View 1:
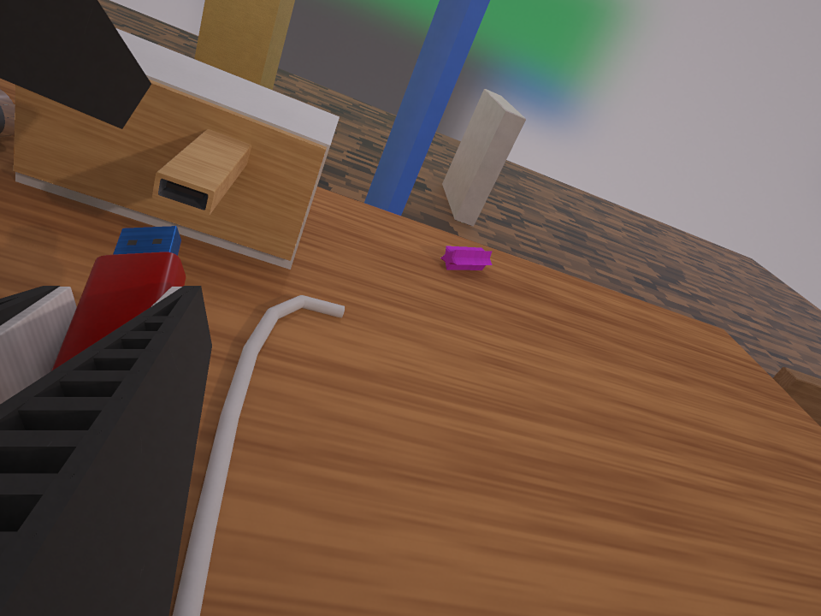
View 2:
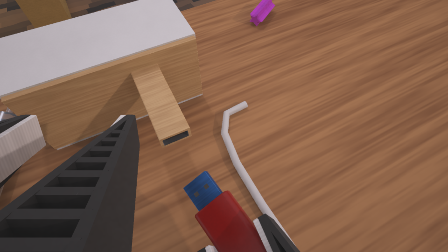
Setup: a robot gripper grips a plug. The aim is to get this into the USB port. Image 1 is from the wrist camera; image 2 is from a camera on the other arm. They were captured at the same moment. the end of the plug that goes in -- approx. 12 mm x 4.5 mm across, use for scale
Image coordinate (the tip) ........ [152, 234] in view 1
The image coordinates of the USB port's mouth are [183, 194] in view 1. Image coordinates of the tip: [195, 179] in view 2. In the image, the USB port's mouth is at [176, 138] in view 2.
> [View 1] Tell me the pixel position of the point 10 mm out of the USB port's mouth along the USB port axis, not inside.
[170, 208]
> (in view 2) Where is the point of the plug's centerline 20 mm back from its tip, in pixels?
[223, 218]
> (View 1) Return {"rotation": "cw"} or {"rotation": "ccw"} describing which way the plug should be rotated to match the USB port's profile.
{"rotation": "cw"}
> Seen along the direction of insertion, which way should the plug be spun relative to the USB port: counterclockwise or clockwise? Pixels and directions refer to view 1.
It should be spun clockwise.
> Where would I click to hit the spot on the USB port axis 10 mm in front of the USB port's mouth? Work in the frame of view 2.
[183, 155]
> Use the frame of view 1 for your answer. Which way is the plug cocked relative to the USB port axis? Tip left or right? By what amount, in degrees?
6° left
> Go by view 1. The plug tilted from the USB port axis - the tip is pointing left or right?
left
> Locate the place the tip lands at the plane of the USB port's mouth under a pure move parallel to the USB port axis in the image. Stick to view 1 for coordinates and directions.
[182, 200]
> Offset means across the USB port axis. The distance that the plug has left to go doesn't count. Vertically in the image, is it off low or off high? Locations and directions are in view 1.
Low
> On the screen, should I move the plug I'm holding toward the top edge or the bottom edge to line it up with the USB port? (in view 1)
top
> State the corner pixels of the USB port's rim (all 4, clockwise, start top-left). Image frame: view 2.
[162, 140], [187, 130], [189, 135], [164, 145]
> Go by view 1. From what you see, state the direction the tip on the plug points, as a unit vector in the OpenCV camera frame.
[-0.15, -0.71, 0.69]
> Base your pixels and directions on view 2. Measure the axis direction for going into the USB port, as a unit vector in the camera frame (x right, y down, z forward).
[-0.44, -0.74, 0.50]
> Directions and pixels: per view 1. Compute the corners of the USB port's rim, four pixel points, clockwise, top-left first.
[160, 177], [208, 194], [205, 210], [157, 194]
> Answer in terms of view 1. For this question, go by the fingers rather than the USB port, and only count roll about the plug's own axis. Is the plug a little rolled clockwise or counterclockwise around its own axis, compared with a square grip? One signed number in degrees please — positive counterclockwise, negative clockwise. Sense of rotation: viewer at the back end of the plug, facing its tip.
-3
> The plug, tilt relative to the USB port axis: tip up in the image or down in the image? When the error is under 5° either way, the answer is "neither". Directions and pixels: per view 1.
up
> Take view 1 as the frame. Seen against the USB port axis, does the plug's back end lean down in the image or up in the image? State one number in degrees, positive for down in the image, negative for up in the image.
+14
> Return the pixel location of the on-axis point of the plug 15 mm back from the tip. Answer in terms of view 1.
[139, 277]
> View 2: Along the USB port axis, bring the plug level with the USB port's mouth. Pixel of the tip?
[176, 139]
